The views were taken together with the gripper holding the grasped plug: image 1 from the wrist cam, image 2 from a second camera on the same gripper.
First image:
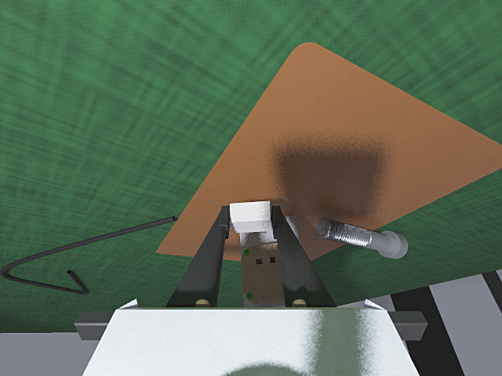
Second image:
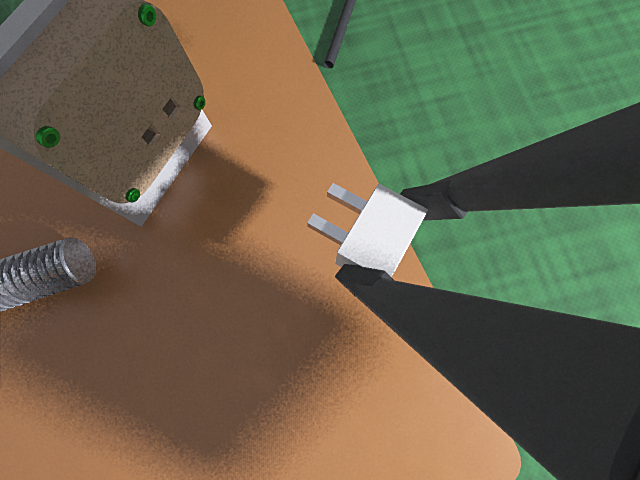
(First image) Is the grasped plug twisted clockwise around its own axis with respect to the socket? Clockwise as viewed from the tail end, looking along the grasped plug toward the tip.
Yes
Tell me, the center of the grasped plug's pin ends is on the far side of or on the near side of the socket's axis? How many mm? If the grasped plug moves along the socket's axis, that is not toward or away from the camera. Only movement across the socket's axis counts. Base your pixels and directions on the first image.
Far side, 2 mm
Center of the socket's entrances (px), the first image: (265, 260)
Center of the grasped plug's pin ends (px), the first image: (255, 231)
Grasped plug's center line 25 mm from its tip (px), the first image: (250, 214)
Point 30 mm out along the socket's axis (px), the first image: (261, 249)
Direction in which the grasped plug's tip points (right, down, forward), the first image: [0.13, 0.54, 0.83]
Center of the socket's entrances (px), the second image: (160, 122)
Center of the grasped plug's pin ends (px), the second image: (320, 204)
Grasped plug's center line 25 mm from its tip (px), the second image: (391, 243)
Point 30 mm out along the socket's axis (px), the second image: (234, 159)
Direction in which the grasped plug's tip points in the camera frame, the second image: [-0.86, -0.49, 0.15]
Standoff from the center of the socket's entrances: 61 mm
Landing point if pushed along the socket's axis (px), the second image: (164, 126)
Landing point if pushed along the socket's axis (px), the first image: (265, 257)
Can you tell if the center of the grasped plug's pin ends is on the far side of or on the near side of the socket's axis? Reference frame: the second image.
Far side
